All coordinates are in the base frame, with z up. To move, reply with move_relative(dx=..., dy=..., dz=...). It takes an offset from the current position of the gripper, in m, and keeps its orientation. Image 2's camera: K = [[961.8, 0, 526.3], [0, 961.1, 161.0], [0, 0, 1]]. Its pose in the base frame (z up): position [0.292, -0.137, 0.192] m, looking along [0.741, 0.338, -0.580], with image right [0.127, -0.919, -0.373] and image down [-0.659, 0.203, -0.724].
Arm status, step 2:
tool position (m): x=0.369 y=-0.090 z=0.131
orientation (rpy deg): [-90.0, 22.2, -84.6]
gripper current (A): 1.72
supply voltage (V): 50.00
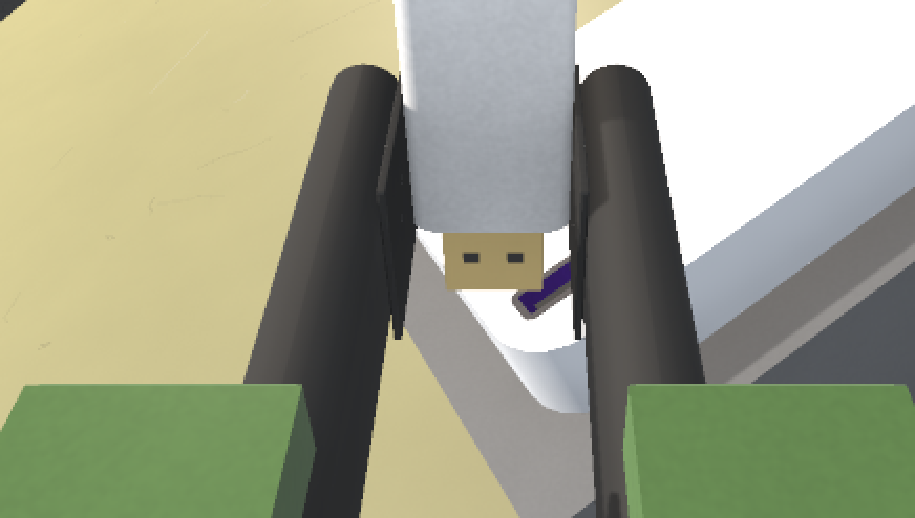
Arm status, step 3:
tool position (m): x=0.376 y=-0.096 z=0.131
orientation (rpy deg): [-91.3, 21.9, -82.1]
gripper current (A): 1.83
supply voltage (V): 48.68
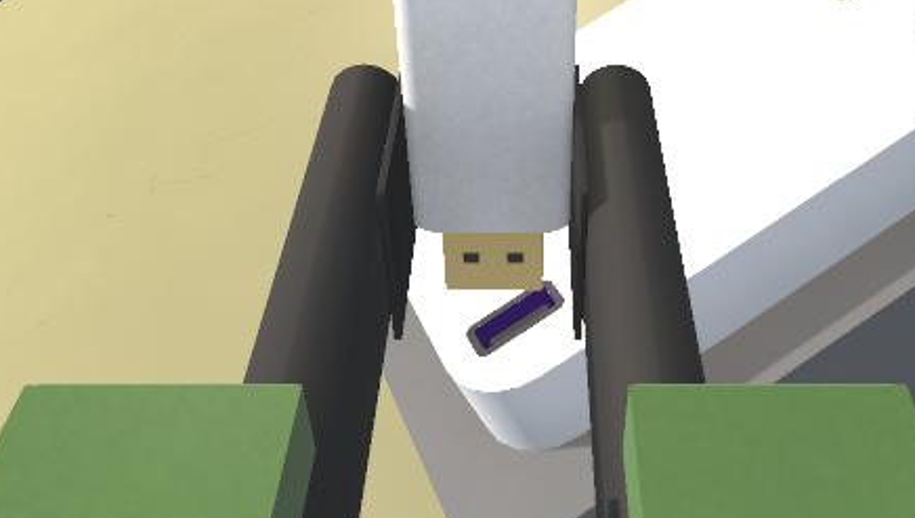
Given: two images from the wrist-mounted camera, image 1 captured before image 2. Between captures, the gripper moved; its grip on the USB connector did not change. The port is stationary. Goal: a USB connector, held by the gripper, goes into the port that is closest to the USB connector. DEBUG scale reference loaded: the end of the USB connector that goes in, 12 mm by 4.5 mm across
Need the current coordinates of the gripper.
x=0.376 y=-0.096 z=0.131

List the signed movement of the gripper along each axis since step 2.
x=0.007 y=-0.006 z=0.000

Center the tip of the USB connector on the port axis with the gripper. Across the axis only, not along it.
move_relative(dx=0.008, dy=0.005, dz=0.000)
